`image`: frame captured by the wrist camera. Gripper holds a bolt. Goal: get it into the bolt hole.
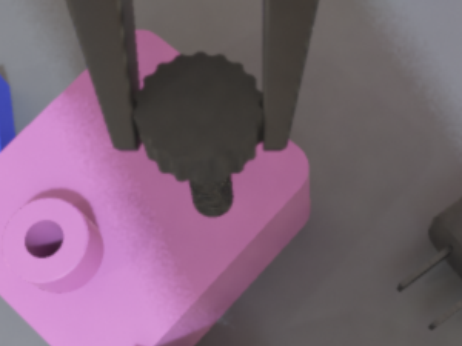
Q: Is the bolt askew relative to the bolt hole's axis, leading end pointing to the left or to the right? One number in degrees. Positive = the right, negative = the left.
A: -4.6
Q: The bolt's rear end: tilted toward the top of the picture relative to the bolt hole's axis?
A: yes
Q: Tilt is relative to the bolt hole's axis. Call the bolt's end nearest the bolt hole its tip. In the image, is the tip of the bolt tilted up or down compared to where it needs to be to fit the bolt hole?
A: down
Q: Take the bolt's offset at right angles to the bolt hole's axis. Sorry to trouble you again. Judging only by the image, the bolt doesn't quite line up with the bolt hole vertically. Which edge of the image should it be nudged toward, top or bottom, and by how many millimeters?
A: Bottom, 0.8 mm
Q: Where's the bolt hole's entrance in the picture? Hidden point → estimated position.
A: (44, 238)
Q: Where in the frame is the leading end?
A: (213, 200)
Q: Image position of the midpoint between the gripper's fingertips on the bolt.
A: (202, 144)
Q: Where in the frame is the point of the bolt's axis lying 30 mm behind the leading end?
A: (199, 109)
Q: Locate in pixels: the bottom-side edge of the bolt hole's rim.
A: (42, 258)
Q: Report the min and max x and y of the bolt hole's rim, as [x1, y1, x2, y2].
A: [24, 219, 63, 258]
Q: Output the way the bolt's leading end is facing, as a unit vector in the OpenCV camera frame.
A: [0.00, 0.38, 0.93]
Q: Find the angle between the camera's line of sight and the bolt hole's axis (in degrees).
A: 28.2 deg
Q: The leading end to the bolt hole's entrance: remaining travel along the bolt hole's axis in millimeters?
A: 20.0 mm
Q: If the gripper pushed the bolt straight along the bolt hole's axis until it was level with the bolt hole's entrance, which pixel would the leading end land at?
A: (227, 231)
